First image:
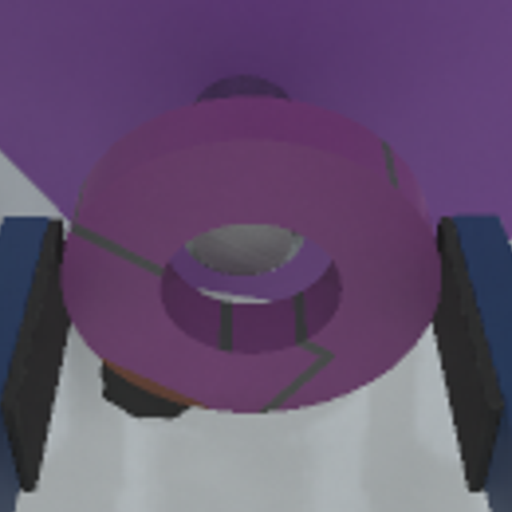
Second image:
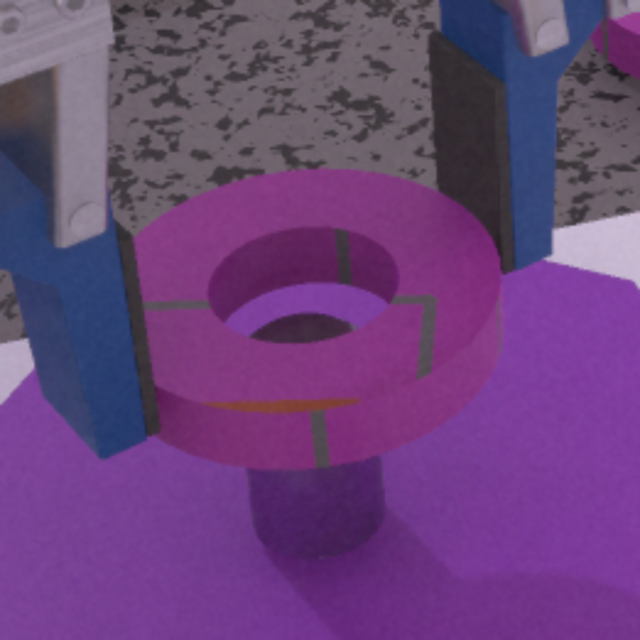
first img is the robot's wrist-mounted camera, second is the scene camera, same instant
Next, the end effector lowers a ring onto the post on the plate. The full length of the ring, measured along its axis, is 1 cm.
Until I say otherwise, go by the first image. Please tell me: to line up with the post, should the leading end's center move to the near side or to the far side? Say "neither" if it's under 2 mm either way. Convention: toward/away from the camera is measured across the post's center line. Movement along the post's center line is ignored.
neither
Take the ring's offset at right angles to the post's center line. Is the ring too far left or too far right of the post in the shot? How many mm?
Right, 1.1 mm
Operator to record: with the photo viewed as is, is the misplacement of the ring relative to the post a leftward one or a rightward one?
Rightward
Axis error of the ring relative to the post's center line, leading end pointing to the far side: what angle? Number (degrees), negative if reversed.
0
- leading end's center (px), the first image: (250, 243)
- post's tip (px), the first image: (242, 239)
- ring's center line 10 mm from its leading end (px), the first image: (250, 292)
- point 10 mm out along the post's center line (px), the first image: (242, 288)
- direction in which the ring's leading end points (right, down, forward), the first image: [0.01, -0.57, 0.82]
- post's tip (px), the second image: (302, 346)
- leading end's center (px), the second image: (309, 340)
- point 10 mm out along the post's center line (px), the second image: (296, 290)
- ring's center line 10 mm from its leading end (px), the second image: (304, 284)
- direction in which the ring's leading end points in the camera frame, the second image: [-0.05, 0.83, 0.55]
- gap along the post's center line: 0.6 mm
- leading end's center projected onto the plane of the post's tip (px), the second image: (310, 344)
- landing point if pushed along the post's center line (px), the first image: (250, 240)
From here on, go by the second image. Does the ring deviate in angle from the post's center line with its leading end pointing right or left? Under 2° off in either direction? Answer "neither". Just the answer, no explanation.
neither
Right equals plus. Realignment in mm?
-1.1 mm
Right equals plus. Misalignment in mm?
1.1 mm
